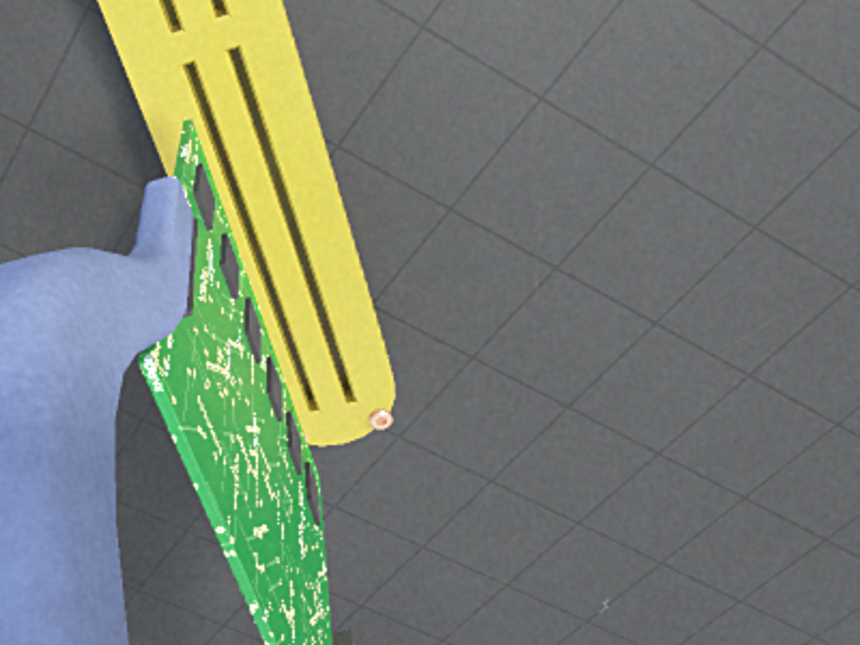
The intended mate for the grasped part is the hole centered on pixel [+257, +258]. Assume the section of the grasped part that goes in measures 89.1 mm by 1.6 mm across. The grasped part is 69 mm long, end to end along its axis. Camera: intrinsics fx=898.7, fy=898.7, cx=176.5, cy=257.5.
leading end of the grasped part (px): (259, 320)
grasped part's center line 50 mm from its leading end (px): (259, 511)
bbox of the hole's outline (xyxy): [185, 71, 316, 408]
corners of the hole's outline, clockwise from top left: (185, 74), (196, 71), (316, 406), (307, 408)
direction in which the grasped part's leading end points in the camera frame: [0.08, -0.52, 0.85]
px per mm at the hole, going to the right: 4.7
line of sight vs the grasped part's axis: 35 deg
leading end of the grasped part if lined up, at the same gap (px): (260, 304)
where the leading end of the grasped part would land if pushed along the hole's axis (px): (257, 272)
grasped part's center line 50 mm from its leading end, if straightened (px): (269, 509)

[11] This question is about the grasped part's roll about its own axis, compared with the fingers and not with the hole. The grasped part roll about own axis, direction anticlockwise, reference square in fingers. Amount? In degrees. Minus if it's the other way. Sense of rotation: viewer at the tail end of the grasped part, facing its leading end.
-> 0

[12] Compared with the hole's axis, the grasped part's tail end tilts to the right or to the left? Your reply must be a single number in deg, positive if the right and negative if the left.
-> -2

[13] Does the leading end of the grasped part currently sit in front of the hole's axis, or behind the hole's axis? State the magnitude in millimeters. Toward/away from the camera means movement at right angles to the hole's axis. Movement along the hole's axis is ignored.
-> behind, 3.7 mm

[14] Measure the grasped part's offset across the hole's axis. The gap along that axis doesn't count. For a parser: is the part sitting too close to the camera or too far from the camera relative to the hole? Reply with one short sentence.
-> It is too far from the camera.

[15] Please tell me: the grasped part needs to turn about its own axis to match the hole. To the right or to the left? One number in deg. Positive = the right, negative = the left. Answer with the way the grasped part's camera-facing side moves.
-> -1

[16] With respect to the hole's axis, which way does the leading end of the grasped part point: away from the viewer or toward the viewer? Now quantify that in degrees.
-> 0 deg
